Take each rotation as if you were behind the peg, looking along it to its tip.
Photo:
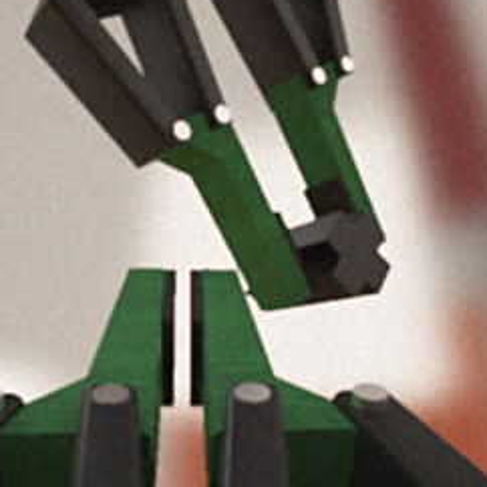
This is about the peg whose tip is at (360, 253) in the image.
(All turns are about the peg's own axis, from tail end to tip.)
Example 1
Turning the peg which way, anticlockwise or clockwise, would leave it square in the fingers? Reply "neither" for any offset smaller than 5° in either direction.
Anticlockwise
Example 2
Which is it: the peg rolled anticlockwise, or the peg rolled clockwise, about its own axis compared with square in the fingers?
Clockwise
